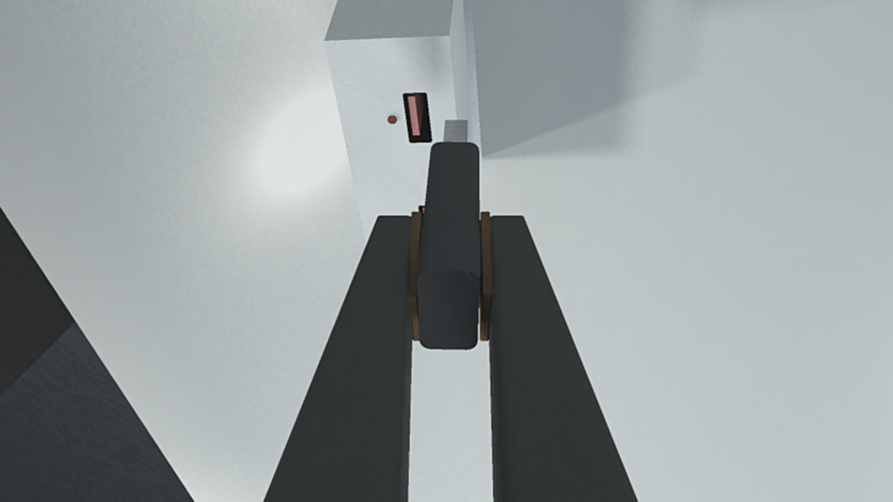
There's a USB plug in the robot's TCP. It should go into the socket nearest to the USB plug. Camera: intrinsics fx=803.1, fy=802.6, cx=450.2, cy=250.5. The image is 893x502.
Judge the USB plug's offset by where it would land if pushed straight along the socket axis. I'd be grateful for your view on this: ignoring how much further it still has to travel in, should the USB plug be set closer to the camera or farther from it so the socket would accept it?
farther
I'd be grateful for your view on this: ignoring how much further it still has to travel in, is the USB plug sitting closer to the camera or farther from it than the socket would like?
closer
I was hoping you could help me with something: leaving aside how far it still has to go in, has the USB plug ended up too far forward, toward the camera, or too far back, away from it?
forward
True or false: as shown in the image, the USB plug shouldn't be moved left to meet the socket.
False
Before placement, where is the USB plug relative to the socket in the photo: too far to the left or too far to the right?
It's too far to the right.
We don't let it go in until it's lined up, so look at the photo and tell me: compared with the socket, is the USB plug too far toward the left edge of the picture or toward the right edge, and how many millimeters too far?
Toward the right edge, 8 mm
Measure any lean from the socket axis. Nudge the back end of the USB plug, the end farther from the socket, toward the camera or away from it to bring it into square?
Away from it
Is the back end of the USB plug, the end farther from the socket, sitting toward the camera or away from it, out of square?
Toward the camera
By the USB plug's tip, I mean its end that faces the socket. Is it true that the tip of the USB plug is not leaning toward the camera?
Yes
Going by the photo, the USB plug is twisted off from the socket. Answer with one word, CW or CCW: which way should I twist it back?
CCW
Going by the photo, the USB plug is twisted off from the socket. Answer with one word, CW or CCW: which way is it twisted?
CW
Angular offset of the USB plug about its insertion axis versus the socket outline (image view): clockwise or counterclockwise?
clockwise
